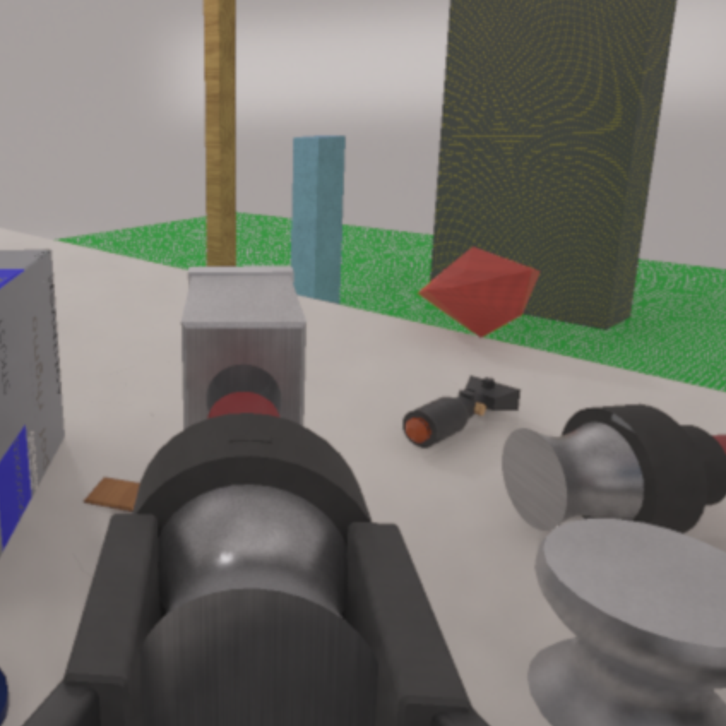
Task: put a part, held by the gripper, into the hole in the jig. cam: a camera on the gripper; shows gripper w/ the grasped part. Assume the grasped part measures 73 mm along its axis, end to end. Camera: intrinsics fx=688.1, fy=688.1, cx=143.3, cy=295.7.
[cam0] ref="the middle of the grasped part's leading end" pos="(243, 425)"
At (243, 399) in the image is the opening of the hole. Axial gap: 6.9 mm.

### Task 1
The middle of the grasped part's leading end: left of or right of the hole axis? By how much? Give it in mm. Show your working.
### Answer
Leading end at (243, 425), hole at (243, 399)
Gap along the axis ≈ 6.9 mm
Pushed straight in, it lands at (243, 411)
Its miss has a component of 1.0 px left
Scale that way ≈ 4.43 px/mm
Offset = 1.0 / 4.43 = 0.2 mm
=> 0.2 mm left
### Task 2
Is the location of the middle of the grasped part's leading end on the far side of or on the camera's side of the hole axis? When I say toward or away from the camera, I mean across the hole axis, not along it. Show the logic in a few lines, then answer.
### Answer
Leading end at (243, 425), hole at (243, 399)
Gap along the axis ≈ 6.9 mm
Pushed straight in, it lands at (243, 411)
Its miss has a component of 12.4 px away from the camera
Scale that way ≈ 4.07 px/mm
Offset = 12.4 / 4.07 = 3.0 mm
=> Far side
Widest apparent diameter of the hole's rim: 76 px
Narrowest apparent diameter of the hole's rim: 69 px
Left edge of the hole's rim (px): (206, 400)
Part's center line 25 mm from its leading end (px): (246, 483)
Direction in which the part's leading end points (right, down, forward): [0.12, -0.25, 0.96]
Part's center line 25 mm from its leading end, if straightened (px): (246, 484)
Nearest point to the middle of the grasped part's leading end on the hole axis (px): (244, 412)
